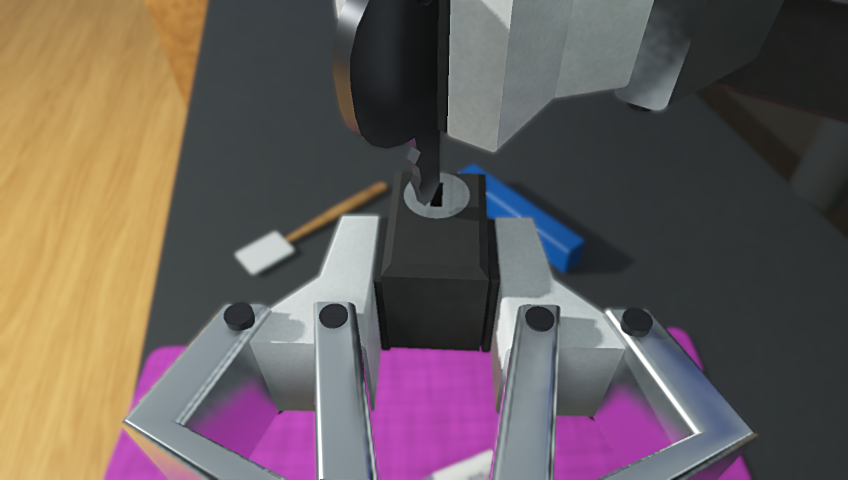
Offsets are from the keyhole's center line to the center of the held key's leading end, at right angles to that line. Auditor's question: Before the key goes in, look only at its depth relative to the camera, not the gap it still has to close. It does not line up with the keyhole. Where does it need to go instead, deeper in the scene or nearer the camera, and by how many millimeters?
Deeper in the scene, 4 mm
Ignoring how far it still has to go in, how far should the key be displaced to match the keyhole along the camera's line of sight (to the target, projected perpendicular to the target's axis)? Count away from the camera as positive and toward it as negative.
+4 mm
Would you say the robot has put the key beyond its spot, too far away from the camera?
No
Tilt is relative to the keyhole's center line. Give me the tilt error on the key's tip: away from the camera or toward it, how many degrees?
Away from the camera, 6°
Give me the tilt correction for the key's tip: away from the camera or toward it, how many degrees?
Toward the camera, 6°
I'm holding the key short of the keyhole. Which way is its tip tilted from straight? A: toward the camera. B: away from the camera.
B
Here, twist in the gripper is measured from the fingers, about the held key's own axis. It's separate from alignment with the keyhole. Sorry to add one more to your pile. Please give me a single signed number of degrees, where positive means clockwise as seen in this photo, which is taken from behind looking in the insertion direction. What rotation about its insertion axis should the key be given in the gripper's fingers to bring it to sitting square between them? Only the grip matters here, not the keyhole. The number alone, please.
-11
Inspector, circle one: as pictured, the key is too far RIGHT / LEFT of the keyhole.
Left
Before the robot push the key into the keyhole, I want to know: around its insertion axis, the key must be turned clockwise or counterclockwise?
Counterclockwise
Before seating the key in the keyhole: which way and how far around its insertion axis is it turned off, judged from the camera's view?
clockwise 39°
